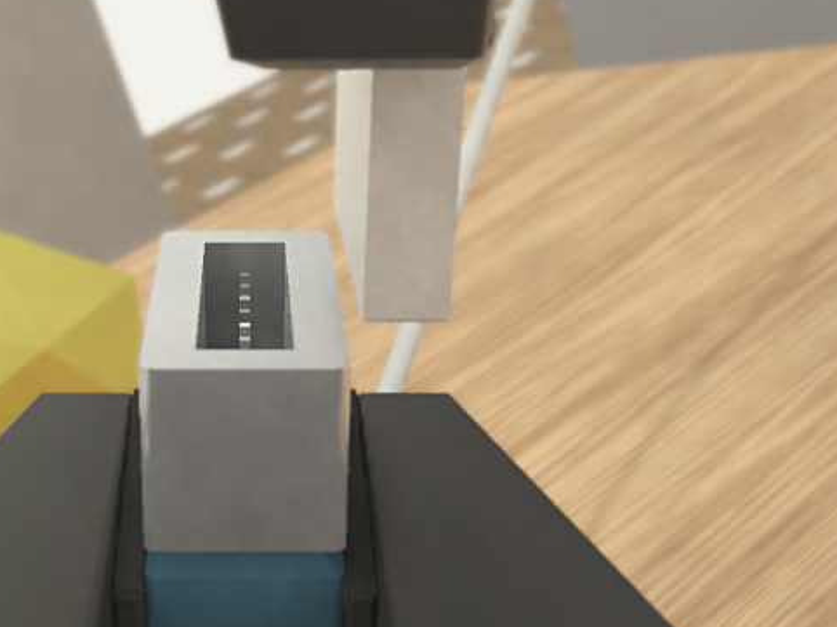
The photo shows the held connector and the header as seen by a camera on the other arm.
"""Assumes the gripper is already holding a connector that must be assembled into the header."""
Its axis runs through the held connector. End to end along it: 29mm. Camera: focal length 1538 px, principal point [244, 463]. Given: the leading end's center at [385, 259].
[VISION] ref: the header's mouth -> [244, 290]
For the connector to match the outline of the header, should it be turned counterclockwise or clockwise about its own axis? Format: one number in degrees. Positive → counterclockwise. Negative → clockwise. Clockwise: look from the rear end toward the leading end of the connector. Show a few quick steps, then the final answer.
Across its leading end, its midline runs from [346, 260] to [424, 259]
Matched to the header, that would run from [346, 259] to [424, 259]
So it's rolled about 1° counterclockwise
So: -1

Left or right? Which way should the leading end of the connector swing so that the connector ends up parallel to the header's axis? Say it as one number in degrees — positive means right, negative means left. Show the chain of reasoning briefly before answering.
Leading end at [385, 259]
10 mm back along its center line: [392, 118]
If it were straight, that would be at [390, 116]
The difference has a component of 0.8 px right
At about 14.92 px/mm, that's 0.8 / 14.92 = 0.1 mm
Its rear end leans asin(0.1 / 10) = 1° that way, so its leading end points left
So: 1

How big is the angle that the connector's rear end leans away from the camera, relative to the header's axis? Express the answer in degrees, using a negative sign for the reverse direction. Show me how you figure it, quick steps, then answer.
If it were straight, the connector would be seen about 74° from end-on
It's seen about 71° from end-on
Its rear end leans 74 - 71 = 3° toward the camera, so its leading end points away from the camera
So: -3

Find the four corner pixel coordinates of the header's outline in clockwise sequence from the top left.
[204, 242], [285, 242], [294, 349], [195, 349]

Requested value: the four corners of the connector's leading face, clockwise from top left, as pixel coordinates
[333, 207], [404, 207], [449, 323], [362, 324]

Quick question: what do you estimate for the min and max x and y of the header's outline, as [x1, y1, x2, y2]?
[195, 242, 294, 349]

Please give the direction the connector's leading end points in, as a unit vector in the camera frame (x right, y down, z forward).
[0.00, 0.89, 0.46]

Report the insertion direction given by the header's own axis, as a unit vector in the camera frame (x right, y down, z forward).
[0.00, 0.91, 0.40]

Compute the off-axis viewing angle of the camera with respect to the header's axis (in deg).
73

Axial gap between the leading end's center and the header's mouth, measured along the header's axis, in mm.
2.1 mm

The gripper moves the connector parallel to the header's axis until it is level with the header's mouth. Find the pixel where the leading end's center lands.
[384, 289]

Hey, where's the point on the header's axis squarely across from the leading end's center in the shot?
[244, 261]
